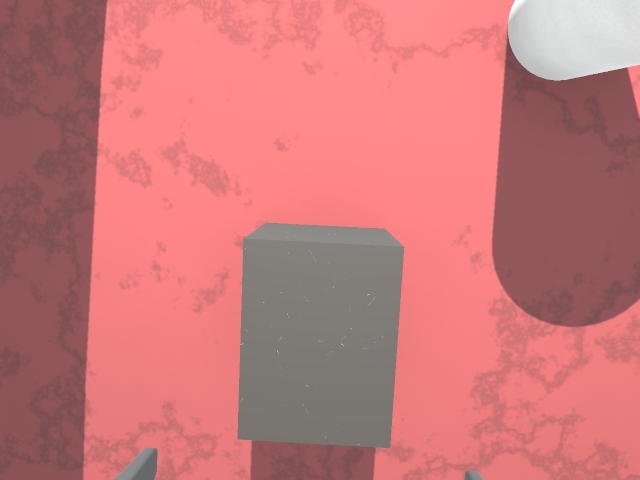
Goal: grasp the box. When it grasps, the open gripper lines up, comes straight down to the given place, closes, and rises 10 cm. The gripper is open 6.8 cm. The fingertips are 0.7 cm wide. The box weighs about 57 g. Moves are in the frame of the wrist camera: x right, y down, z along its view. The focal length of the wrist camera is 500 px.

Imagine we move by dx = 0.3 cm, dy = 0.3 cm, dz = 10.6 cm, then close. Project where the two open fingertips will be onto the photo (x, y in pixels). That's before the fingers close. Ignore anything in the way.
[242, 361] and [399, 372]

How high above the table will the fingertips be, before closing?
1.8 cm

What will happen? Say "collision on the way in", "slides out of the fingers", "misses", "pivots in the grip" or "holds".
holds

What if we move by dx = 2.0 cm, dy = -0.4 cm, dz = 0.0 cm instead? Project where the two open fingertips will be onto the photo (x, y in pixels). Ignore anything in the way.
[248, 440] and [556, 463]
